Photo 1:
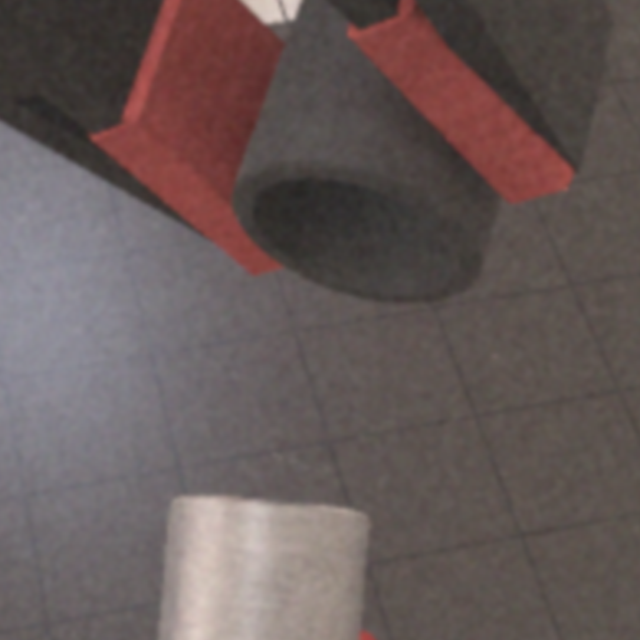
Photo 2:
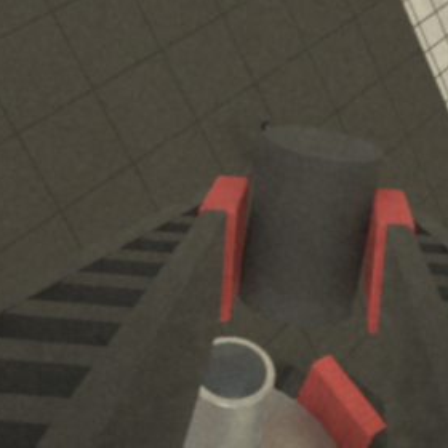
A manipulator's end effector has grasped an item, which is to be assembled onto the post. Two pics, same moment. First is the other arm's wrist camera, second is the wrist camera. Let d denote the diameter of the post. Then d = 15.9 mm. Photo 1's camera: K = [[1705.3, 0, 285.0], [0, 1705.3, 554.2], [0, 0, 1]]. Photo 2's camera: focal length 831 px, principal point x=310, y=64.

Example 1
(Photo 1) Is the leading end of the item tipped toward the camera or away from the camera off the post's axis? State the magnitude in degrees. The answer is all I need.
14 degrees toward
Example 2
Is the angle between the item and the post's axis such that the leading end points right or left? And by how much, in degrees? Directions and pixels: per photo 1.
13 degrees left
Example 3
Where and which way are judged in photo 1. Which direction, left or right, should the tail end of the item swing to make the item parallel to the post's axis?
Left
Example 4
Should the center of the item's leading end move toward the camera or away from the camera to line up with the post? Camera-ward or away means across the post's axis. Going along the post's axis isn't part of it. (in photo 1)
Away
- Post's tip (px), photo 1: x=269, y=508
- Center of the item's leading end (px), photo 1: x=354, y=239
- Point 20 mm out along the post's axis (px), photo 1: x=290, y=260
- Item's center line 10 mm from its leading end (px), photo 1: x=390, y=128
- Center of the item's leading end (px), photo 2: x=294, y=299
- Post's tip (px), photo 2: x=231, y=369
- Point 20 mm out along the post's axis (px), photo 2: x=247, y=286
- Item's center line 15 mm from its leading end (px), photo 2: x=310, y=214
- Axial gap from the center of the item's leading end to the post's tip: 20.4 mm
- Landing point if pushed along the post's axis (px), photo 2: x=275, y=384
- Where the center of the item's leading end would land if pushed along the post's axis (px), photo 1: x=332, y=506
